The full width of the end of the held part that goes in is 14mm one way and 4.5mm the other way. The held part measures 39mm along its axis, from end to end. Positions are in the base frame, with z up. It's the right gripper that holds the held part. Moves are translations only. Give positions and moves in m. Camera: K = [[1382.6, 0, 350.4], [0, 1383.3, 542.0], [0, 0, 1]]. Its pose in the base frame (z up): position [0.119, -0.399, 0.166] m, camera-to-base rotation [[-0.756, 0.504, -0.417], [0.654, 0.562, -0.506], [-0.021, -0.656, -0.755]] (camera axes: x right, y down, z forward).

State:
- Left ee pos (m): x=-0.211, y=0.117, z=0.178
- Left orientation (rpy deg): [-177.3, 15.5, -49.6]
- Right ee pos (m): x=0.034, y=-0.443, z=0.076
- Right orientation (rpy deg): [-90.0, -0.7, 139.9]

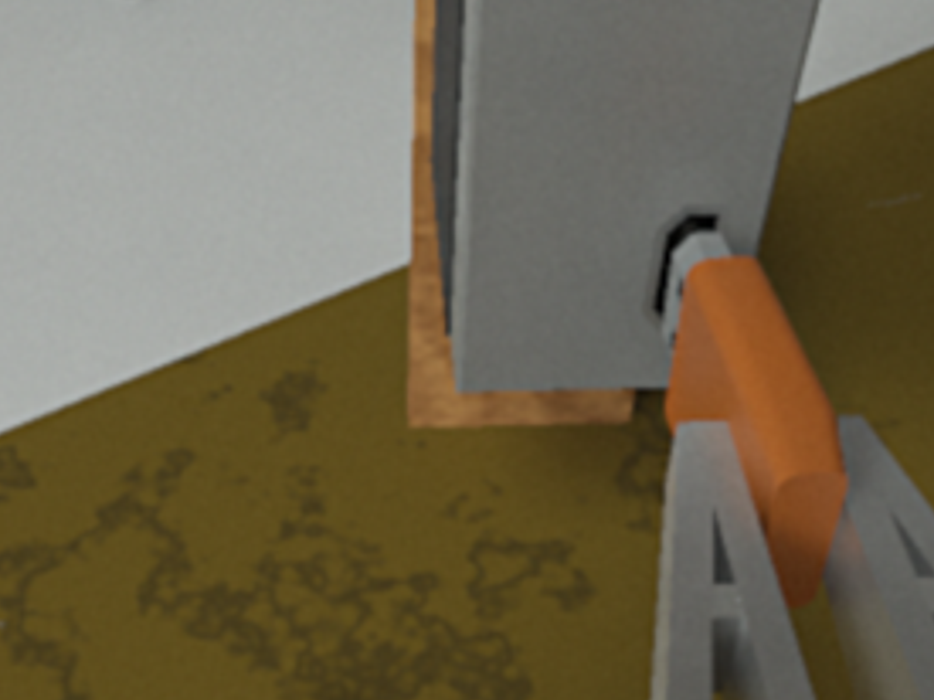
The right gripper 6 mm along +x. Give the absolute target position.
x=0.040, y=-0.443, z=0.076

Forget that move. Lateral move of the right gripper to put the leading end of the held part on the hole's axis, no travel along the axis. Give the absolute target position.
x=0.034, y=-0.443, z=0.076
